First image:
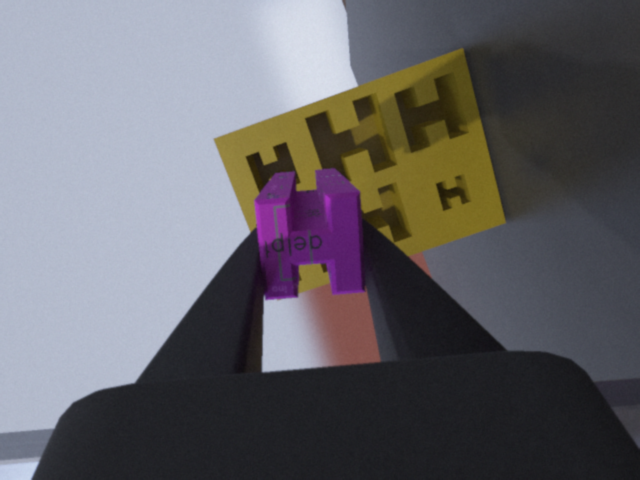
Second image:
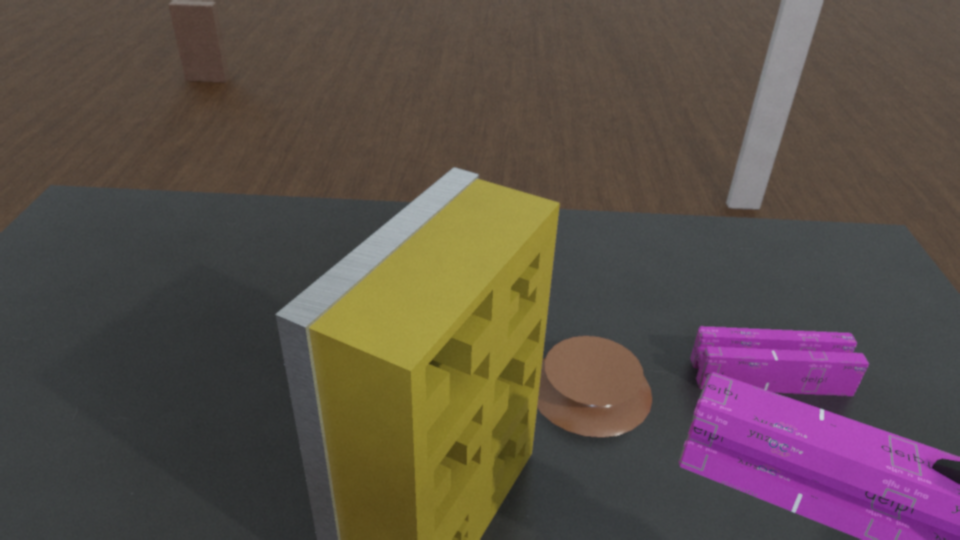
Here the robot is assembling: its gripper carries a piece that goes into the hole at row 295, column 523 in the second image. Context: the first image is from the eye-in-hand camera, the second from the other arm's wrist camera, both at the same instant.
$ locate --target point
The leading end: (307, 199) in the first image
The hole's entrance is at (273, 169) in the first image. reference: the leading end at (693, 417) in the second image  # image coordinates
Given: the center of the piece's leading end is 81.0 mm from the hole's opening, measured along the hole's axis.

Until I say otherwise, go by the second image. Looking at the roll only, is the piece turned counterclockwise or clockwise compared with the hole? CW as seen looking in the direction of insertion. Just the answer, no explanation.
Clockwise

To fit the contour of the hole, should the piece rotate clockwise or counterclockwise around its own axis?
Counterclockwise

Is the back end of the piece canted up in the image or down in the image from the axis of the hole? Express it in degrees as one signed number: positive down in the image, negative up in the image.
-1
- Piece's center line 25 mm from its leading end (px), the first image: (308, 207)
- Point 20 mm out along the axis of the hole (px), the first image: (271, 172)
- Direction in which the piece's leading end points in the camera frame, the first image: [-0.03, -0.22, 0.97]
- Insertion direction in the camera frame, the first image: [-0.03, -0.24, 0.97]
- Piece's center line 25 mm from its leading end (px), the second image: (760, 441)
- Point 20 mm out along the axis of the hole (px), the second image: (567, 310)
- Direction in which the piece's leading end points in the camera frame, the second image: [-0.89, -0.30, 0.35]
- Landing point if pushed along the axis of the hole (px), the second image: (506, 345)
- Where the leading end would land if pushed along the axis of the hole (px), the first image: (305, 181)

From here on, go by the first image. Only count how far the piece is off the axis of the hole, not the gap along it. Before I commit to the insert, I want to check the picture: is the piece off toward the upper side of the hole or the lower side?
It's off toward the lower side in the picture.
